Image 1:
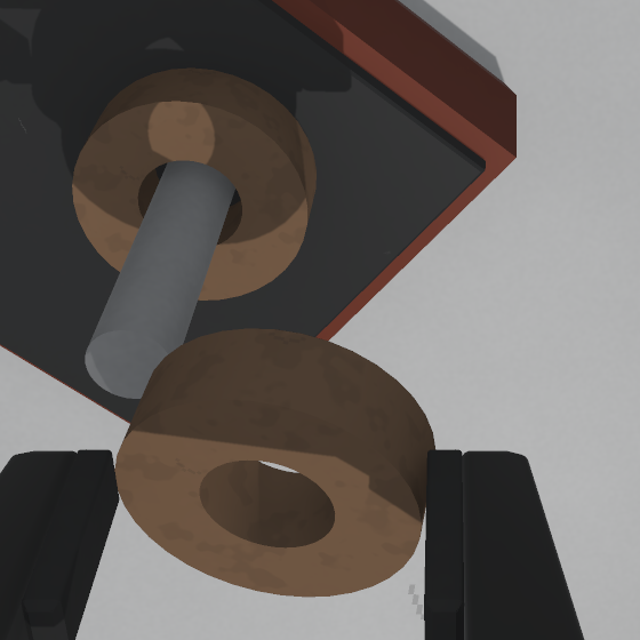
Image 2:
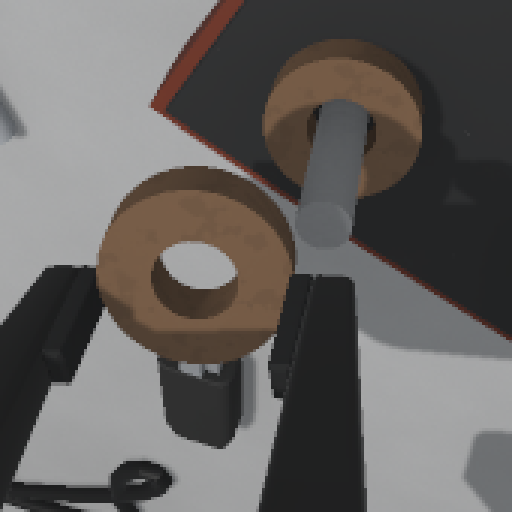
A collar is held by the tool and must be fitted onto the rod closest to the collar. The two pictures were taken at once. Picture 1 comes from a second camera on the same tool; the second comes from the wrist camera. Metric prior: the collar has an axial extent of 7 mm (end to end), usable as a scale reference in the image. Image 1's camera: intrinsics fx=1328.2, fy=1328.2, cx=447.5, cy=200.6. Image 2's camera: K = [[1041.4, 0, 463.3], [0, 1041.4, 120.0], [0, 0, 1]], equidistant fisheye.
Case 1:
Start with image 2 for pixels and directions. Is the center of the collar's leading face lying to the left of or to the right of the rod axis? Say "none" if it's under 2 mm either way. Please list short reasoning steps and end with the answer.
Leading end at (201, 252), rod at (323, 225)
Gap along the axis ≈ 6.3 mm
Pushed straight on, it lands at (212, 221)
Its miss has a component of 108.9 px to the left
Scale that way ≈ 8.42 px/mm
Offset = 108.9 / 8.42 = 12.9 mm
So: Left

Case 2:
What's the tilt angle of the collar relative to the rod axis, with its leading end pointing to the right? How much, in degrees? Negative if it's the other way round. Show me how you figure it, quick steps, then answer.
Leading end at (201, 252)
10 mm back along its center line: (190, 296)
If it were straight, that would be at (183, 306)
The difference has a component of 5.2 px to the right
At about 9.37 px/mm, that's 5.2 / 9.37 = 0.6 mm
Its rear end leans asin(0.6 / 10) = 3° that way, so its leading end points to the left
So: -3

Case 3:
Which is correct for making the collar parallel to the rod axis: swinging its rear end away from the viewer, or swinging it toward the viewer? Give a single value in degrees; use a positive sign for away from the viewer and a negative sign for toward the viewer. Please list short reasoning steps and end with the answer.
Leading end at (201, 252)
10 mm back along its center line: (190, 296)
If it were straight, that would be at (183, 306)
The difference has a component of 11.3 px toward the viewer
At about 7.13 px/mm, that's 11.3 / 7.13 = 1.6 mm
Its rear end leans asin(1.6 / 10) = 9° that way, so its leading end points away from the viewer
So: +9

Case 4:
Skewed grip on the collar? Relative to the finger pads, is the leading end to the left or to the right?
Left

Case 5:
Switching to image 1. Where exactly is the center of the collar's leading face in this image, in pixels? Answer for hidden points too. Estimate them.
(289, 430)

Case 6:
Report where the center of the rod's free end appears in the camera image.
(128, 365)

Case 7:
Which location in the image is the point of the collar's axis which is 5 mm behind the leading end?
(273, 485)

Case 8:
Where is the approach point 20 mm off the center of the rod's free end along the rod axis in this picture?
(53, 561)

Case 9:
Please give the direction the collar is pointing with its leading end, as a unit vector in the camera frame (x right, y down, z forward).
[0.15, -0.64, 0.76]

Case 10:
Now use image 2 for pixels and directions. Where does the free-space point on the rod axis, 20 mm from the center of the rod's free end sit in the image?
(303, 334)

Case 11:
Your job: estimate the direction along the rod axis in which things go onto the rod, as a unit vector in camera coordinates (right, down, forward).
[-0.01, -0.47, 0.88]

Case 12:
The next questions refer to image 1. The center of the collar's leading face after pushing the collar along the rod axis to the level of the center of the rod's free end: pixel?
(301, 375)
